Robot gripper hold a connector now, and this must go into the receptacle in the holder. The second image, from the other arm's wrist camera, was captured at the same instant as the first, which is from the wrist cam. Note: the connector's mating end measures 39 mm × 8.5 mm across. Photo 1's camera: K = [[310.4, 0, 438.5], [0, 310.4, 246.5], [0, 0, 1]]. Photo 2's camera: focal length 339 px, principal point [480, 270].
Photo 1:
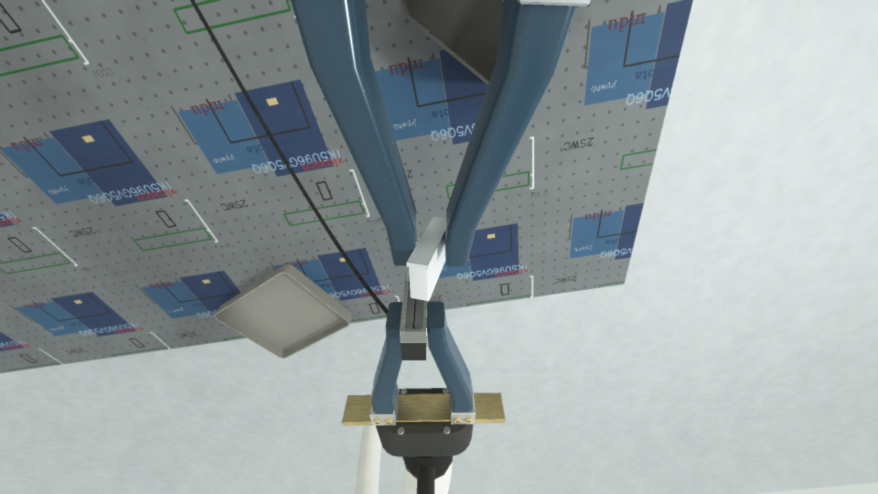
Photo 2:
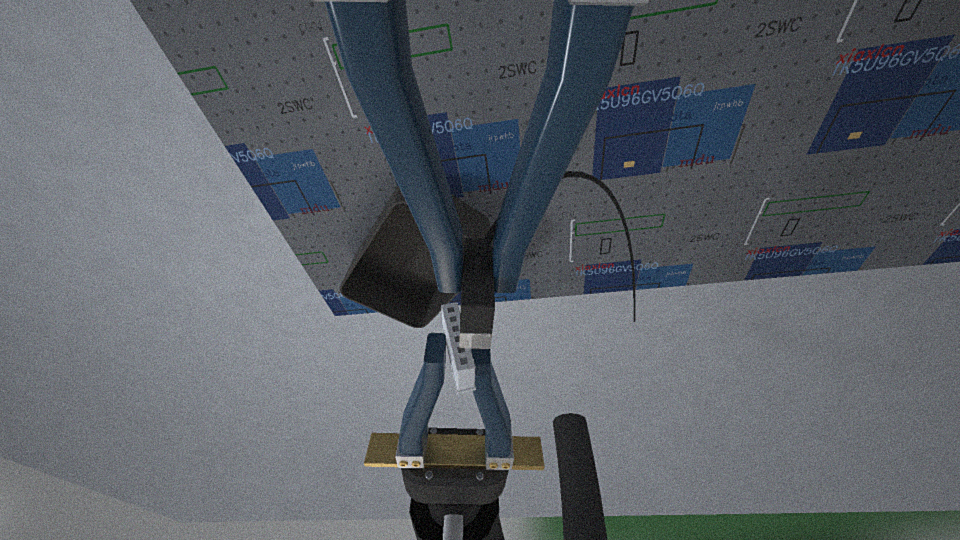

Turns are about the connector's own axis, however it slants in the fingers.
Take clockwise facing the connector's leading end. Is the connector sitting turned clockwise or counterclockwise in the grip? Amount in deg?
15 deg counterclockwise
